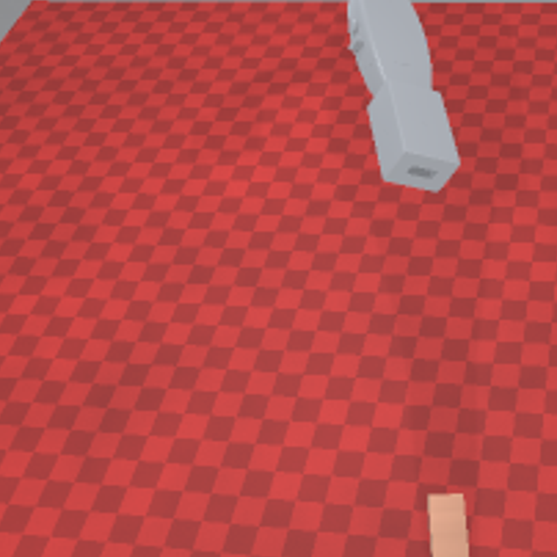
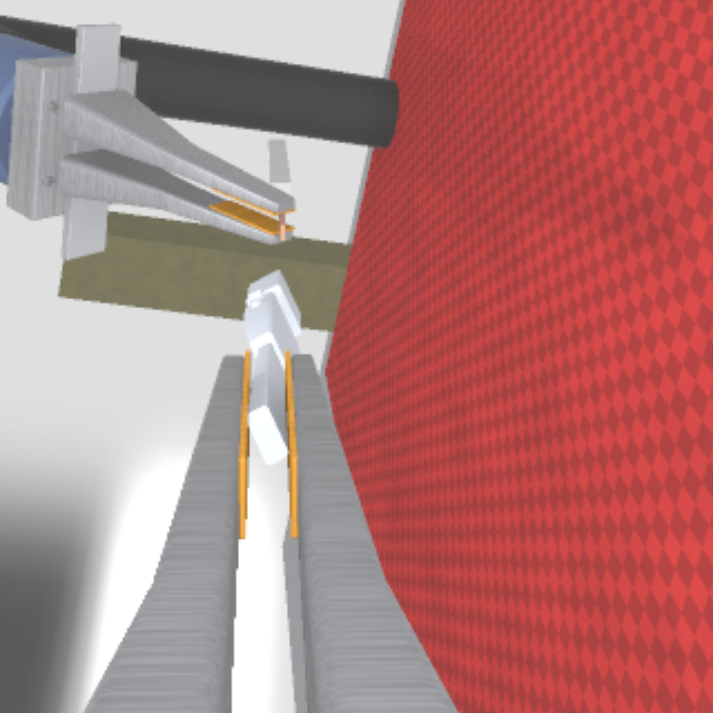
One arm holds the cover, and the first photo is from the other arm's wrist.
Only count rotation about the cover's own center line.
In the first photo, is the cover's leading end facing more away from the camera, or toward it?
Toward
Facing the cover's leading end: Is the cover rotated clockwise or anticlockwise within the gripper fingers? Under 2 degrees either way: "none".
Clockwise
